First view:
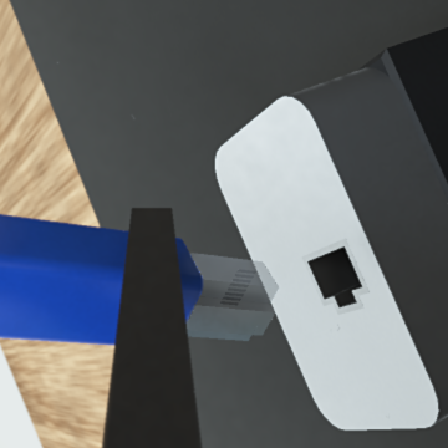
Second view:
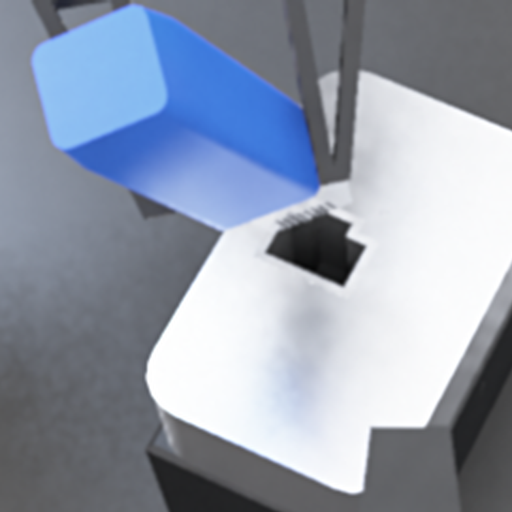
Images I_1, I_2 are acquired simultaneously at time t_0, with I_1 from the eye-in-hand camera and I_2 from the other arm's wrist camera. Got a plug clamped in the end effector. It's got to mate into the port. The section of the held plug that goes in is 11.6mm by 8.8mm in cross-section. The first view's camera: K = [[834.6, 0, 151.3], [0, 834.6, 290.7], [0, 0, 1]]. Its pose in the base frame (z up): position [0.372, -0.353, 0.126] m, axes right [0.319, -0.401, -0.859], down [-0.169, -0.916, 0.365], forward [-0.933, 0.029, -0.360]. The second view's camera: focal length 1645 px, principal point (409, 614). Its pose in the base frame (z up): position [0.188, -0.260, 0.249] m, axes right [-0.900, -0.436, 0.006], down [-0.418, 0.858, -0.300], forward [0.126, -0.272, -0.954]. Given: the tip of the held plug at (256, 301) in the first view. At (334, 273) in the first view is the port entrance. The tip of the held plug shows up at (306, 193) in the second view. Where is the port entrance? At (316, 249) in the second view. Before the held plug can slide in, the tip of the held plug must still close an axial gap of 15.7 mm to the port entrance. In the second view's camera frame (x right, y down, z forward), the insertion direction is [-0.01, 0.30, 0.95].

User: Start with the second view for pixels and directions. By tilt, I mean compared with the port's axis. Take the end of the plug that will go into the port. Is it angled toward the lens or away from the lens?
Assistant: Away from the lens
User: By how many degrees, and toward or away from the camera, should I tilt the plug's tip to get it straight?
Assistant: 17 degrees, toward the camera.
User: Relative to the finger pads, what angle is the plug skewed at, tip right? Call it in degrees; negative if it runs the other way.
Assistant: 23
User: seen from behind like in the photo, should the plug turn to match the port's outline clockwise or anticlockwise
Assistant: clockwise
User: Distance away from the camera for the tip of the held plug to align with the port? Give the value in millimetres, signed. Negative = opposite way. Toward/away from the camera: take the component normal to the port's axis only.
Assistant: 0.9
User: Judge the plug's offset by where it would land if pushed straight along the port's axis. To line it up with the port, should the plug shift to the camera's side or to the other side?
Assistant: the other side
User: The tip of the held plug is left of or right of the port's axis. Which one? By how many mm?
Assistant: 0.6 mm left
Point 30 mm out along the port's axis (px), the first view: (186, 341)
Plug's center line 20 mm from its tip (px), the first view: (148, 291)
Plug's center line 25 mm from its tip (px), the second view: (223, 147)
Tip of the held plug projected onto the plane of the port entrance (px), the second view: (312, 255)
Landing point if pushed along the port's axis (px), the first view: (331, 267)
